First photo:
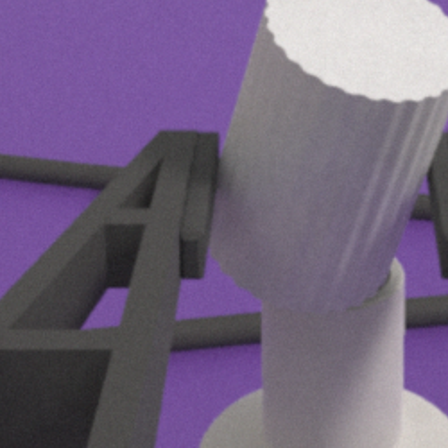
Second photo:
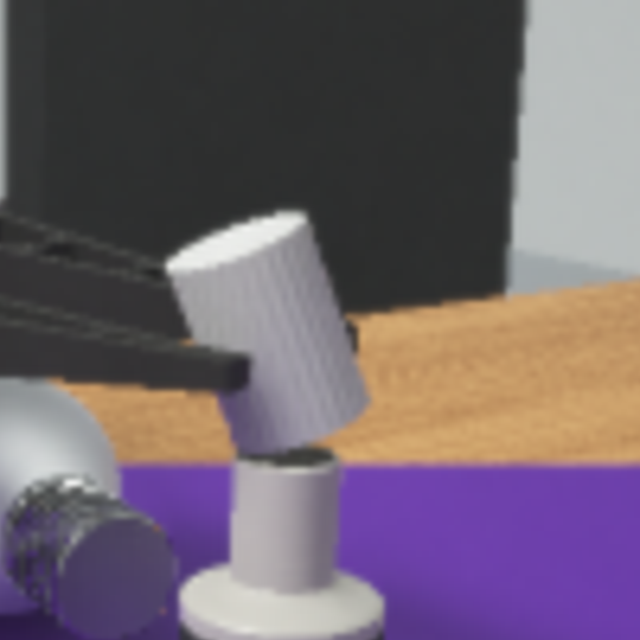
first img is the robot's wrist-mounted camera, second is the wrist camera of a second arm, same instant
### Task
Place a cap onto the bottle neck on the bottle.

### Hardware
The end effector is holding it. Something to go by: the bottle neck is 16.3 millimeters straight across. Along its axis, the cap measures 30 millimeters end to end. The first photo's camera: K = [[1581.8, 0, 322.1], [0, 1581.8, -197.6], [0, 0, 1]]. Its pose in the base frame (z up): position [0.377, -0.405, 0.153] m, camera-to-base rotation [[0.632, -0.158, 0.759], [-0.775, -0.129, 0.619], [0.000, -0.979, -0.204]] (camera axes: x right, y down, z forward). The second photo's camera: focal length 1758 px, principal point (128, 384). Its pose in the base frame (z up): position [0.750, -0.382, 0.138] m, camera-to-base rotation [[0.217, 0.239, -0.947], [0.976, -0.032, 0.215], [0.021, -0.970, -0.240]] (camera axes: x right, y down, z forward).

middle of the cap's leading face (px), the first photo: (297, 238)
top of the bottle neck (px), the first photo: (332, 271)
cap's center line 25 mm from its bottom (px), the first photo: (354, 67)
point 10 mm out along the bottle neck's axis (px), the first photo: (332, 190)
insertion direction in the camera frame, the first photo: [0.00, 0.98, 0.20]
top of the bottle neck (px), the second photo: (288, 454)
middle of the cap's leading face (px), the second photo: (302, 422)
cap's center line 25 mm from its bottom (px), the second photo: (246, 272)
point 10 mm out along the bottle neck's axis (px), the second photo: (290, 390)
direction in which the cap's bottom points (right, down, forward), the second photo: [0.35, 0.90, 0.25]
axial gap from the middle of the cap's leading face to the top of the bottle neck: 4.3 mm
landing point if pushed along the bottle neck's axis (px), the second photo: (300, 448)
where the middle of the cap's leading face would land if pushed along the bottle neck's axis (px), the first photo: (297, 273)

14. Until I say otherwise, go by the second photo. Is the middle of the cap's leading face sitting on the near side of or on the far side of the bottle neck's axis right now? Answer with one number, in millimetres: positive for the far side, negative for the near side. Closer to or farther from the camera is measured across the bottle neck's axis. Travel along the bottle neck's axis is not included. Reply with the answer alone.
+3.6

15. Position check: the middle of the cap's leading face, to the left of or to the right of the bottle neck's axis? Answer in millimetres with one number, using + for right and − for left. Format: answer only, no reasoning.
+1.9

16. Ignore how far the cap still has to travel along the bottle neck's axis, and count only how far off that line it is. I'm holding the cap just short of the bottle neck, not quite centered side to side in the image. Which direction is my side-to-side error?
Rightward.

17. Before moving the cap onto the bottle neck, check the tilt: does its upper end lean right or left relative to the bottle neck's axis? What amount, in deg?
left, 22°

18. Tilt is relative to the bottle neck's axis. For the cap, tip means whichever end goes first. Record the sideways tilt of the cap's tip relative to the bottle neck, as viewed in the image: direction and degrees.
Right, 22°

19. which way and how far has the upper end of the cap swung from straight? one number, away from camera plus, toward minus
-4°

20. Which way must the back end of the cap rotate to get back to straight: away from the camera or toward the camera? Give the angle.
Away from the camera, 4°
